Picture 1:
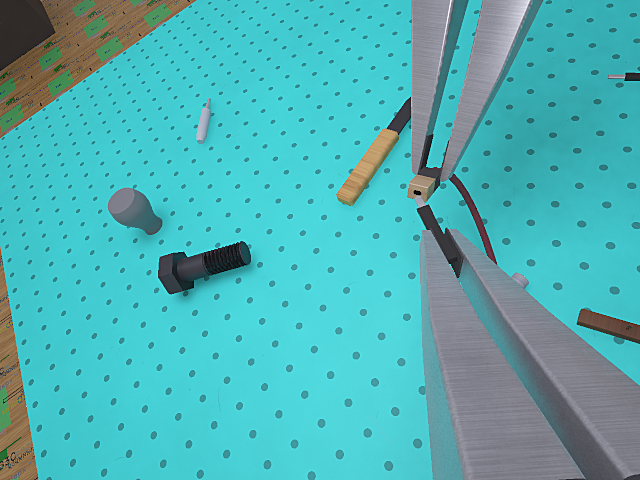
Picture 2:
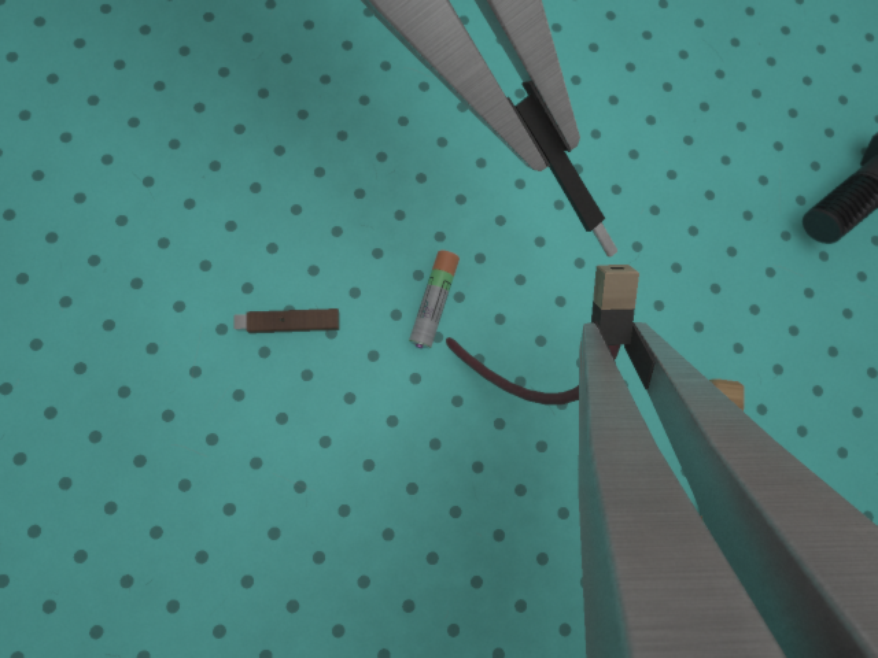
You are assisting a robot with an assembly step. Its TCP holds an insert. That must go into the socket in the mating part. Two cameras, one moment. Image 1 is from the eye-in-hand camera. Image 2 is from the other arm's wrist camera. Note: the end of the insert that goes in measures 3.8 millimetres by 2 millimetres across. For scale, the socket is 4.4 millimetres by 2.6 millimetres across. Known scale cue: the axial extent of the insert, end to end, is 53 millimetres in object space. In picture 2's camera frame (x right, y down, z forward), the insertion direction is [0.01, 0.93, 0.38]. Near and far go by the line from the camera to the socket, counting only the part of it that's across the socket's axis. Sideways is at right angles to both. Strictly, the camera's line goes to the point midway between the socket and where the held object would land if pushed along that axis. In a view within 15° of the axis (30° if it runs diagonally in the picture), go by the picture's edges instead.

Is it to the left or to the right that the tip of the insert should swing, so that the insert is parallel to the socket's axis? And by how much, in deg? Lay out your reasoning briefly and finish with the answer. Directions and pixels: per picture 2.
Tip at [613, 253]
50 mm back along its center line: [527, 110]
If it were straight, that would be at [631, 75]
The difference has a component of 99.0 px to the left
At about 3.72 px/mm, that's 99.0 / 3.72 = 26.6 mm
Its rear end leans asin(26.6 / 50) = 32° that way, so its tip points to the right
=> Left, 32°

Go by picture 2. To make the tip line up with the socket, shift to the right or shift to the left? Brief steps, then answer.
Tip at [613, 253], socket at [617, 268]
Gap along the axis ≈ 4.5 mm
Pushed straight in, it lands at [611, 268]
Its miss has a component of 5.9 px to the left
Scale that way ≈ 3.39 px/mm
Offset = 5.9 / 3.39 = 1.7 mm
=> Right

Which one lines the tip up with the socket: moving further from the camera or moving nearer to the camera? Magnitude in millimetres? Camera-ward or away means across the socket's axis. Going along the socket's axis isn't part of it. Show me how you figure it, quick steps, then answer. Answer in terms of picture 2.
Picture 2: tip at [613, 253], socket at [617, 268]
Picture 1: tip at [417, 197], socket at [417, 192]
Let g be the gap along the axis, d the offset away from picture 2's camera, and s the offset to the right in picture 2
s ≈ -1.7 mm
In picture 2 it looks 4.2 mm out along the axis: 0.96 g + 0.27 d = 4.2
In picture 1 it looks 1.7 mm out along the axis: 0.52 g + 0.85 d + 0.12 s = 1.7
Solving: g = 4.5 mm, d = -0.5 mm
=> Further, 0.5 mm

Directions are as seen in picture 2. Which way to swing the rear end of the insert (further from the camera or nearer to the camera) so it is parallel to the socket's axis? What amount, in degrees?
Further, 12°
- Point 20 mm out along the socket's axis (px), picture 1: [402, 209]
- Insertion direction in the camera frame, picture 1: [0.51, -0.48, 0.72]
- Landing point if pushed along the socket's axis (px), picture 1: [420, 193]
